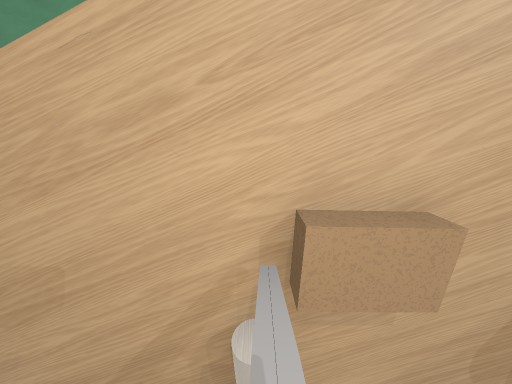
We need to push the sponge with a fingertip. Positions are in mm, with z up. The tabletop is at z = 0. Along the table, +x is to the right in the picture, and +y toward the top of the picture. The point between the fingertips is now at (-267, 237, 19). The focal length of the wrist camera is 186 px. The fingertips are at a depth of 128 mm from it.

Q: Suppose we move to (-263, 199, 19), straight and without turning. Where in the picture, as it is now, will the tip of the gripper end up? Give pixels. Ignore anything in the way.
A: (272, 311)

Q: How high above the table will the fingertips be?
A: 19 mm

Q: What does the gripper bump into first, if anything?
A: Nothing

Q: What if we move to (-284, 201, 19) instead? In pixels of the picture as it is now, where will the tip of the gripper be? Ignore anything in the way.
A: (244, 309)
